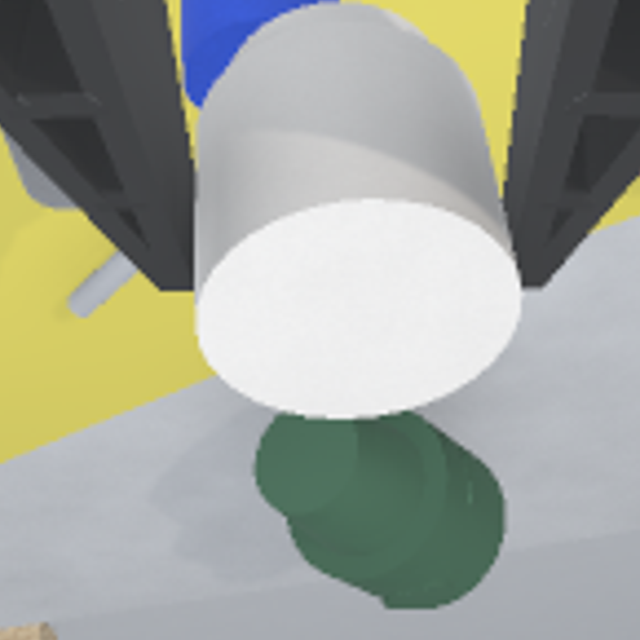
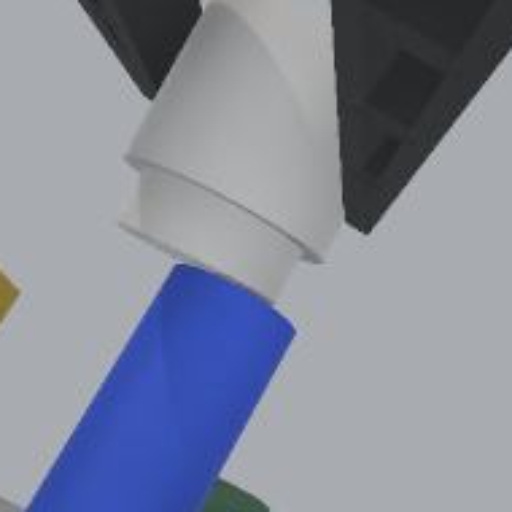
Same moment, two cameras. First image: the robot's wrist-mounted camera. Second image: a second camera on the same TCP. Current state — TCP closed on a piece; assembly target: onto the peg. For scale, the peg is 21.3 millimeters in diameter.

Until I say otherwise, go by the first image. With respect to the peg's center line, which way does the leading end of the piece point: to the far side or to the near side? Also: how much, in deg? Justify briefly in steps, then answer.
Leading end at (333, 89)
30 mm back along its center line: (352, 256)
If it were straight, that would be at (356, 286)
The difference has a component of 26.5 px to the near side
At about 4.76 px/mm, that's 26.5 / 4.76 = 5.6 mm
Its back end leans asin(5.6 / 30) = 11° that way, so its leading end points to the far side
Answer: Far side, 11°
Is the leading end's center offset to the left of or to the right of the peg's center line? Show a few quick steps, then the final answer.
Leading end at (333, 89), peg at (265, 75)
Gap along the axis ≈ 2.7 mm
Pushed straight on, it lands at (332, 74)
Its miss has a component of 66.5 px right
Scale that way ≈ 7.82 px/mm
Offset = 66.5 / 7.82 = 8.5 mm
Answer: Right
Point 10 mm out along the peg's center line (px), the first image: (269, 135)
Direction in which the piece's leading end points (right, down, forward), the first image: [-0.16, -0.82, 0.55]
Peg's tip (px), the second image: (234, 301)
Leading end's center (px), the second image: (196, 265)
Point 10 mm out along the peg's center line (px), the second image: (265, 247)
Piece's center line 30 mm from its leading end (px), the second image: (284, 100)
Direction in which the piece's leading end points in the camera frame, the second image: [-0.45, 0.89, -0.11]
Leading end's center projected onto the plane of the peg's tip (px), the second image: (187, 279)
